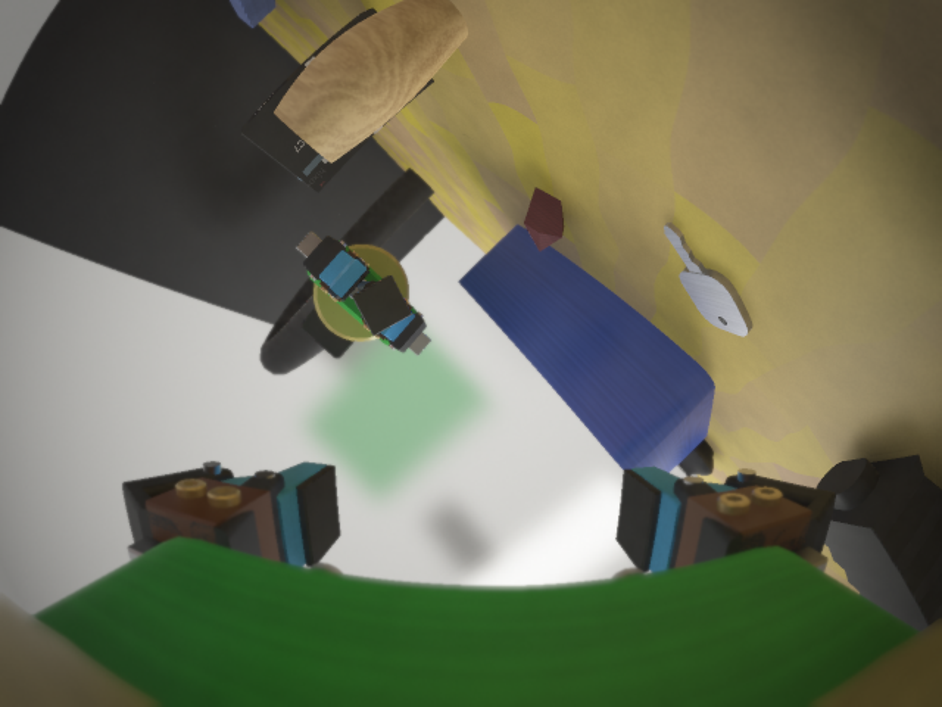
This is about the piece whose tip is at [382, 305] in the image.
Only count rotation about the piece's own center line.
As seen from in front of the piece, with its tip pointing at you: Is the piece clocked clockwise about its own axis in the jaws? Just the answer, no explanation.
yes
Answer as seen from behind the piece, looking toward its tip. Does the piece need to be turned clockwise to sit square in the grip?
yes
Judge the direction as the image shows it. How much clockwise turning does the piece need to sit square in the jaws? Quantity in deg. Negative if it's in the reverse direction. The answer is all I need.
-20
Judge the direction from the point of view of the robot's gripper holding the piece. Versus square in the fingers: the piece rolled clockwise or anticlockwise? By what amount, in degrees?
20 deg anticlockwise
